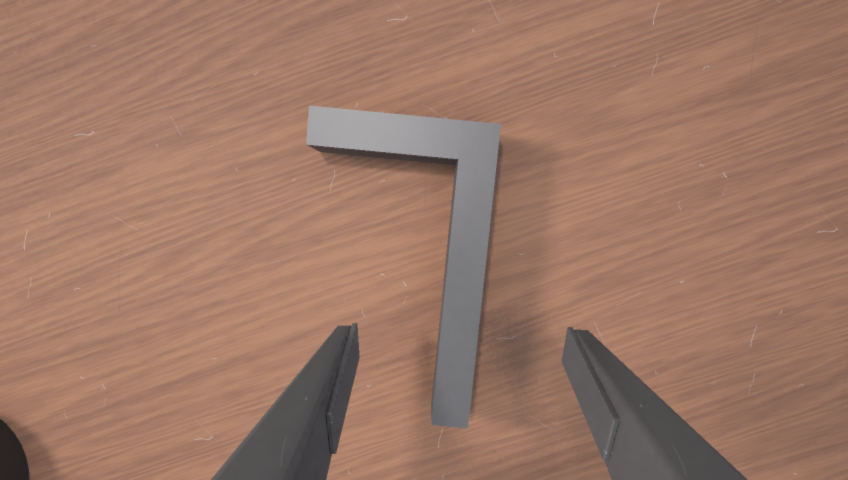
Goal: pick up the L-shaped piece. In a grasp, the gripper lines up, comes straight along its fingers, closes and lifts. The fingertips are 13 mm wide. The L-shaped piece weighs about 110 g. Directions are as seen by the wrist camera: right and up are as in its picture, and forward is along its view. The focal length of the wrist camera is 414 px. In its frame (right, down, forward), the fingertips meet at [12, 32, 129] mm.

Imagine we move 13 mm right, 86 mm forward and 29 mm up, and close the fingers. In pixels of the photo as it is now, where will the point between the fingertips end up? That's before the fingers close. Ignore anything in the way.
[470, 245]

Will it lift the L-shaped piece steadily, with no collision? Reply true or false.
true
